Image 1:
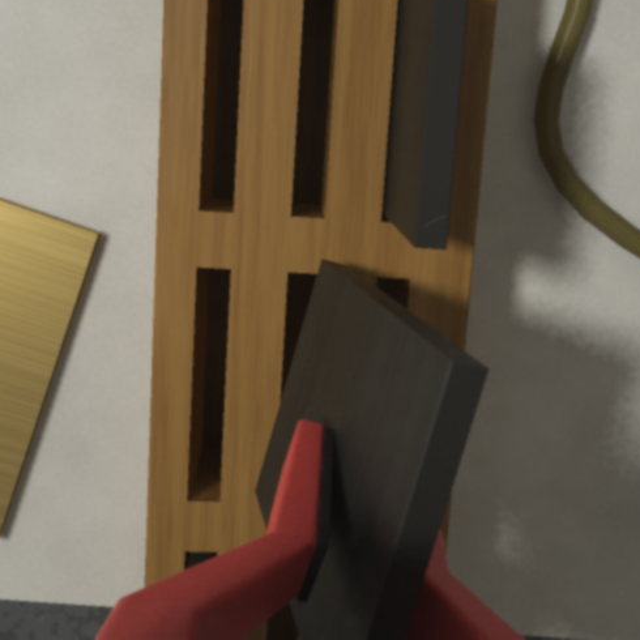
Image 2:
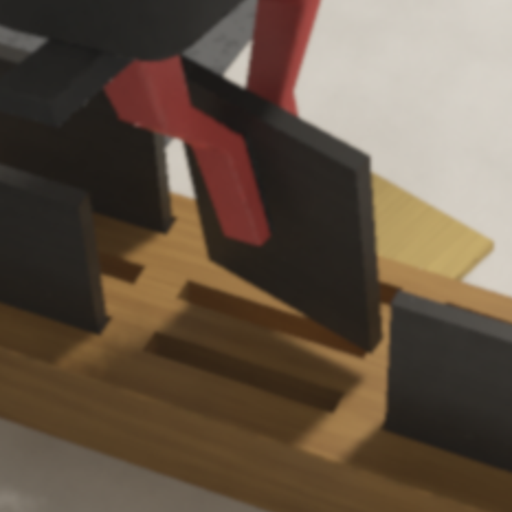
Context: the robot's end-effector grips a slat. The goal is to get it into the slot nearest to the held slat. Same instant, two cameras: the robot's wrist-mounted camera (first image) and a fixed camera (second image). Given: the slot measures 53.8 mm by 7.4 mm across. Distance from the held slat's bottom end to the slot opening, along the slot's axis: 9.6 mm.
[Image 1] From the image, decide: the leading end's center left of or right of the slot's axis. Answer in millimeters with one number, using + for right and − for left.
+0.5
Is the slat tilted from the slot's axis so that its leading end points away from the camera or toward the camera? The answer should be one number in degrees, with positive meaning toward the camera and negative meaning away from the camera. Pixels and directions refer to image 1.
0
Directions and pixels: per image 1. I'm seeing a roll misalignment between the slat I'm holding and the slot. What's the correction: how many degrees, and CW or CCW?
13° CCW
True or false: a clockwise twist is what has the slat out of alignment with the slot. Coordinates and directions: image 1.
True
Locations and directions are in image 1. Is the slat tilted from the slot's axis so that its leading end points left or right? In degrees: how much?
Left, 11 deg
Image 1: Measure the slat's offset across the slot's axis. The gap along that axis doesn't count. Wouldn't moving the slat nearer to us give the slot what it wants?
No
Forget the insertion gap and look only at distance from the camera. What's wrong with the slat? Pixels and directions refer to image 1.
Too close to the camera.
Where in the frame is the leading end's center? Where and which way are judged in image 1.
(299, 378)
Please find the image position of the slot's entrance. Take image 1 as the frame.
(297, 391)
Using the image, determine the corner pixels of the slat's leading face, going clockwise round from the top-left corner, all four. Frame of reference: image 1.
(321, 258), (345, 264), (278, 494), (254, 490)
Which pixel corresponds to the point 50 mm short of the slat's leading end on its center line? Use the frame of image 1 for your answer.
(362, 481)
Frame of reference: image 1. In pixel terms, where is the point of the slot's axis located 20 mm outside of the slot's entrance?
(297, 424)
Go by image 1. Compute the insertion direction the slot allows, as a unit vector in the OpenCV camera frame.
[-0.08, -0.15, 0.98]
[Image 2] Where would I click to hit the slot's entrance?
(274, 318)
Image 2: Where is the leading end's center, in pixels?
(294, 299)
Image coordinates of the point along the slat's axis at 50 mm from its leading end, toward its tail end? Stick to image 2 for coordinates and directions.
(276, 176)
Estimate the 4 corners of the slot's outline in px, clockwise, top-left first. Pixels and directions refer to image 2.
(187, 279), (374, 339), (363, 359), (175, 298)
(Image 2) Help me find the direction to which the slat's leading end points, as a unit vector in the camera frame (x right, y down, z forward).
[0.08, 0.36, 0.93]
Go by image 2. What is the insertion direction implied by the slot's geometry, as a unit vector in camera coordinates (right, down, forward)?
[0.01, 0.52, 0.85]
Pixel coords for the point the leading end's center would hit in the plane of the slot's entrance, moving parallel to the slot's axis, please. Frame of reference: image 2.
(295, 325)
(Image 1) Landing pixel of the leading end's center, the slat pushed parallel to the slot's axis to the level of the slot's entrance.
(299, 365)
